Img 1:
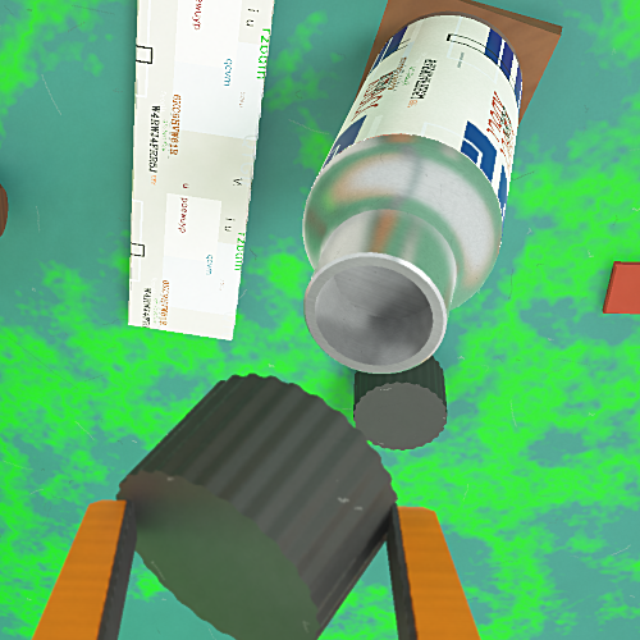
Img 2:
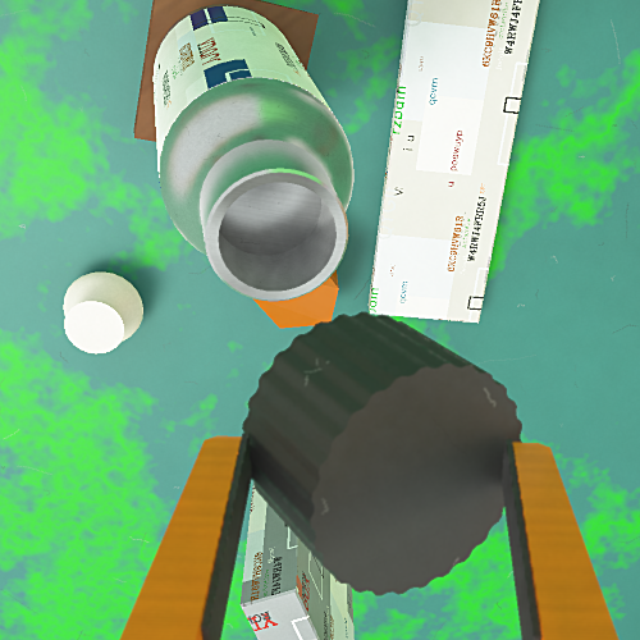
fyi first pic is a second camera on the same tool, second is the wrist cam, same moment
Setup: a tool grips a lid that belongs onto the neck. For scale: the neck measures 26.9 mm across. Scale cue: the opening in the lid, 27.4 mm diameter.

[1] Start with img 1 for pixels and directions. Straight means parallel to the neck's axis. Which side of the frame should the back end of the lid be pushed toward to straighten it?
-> Right

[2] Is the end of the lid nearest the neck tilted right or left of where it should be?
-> right

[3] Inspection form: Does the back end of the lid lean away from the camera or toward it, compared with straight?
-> The back end leans 10° away from the camera.

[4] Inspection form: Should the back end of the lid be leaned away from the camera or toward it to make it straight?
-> The back end should be leaned 10° toward the camera.

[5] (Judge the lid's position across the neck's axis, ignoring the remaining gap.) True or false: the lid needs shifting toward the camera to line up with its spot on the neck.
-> False

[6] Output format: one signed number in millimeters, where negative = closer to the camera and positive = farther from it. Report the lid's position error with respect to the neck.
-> -6

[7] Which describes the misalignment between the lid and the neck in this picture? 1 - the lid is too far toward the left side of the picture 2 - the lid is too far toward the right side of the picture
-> 1

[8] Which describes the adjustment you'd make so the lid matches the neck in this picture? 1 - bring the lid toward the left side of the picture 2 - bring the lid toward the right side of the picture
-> 2

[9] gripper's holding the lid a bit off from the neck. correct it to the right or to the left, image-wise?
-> to the right
